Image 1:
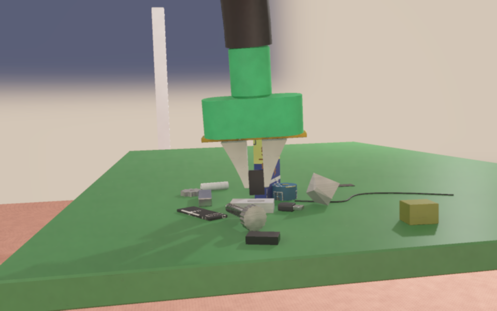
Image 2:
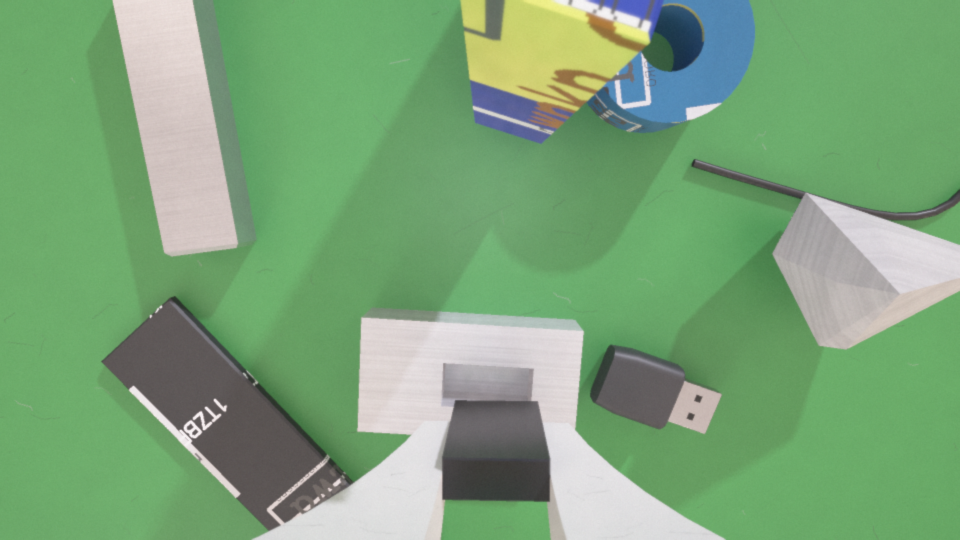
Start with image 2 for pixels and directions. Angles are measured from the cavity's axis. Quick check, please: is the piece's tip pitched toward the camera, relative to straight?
No
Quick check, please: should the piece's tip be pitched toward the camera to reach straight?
Yes
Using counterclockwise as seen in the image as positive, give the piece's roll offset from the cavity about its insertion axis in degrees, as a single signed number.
3
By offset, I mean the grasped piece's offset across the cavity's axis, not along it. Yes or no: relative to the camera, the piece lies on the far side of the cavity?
Yes
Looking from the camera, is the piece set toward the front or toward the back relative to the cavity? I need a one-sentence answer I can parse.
It is set toward the back.
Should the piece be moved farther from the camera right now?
No
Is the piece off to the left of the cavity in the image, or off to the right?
It's off to the right.
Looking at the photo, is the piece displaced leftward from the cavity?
No
